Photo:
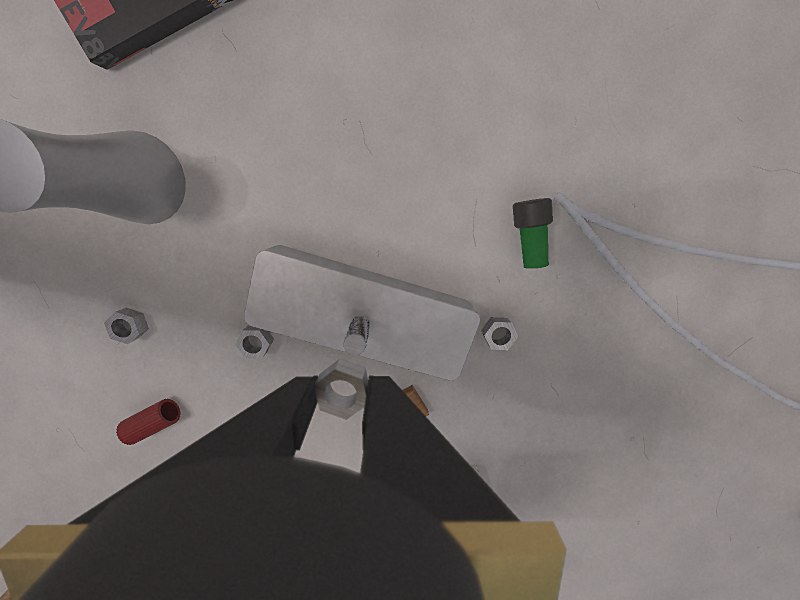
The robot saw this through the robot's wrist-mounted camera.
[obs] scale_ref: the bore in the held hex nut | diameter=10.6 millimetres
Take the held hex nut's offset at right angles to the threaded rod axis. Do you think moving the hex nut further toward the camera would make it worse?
No
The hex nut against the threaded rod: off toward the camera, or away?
away
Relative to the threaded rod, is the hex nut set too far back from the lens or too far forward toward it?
Too far back from the lens, 1.4 mm.
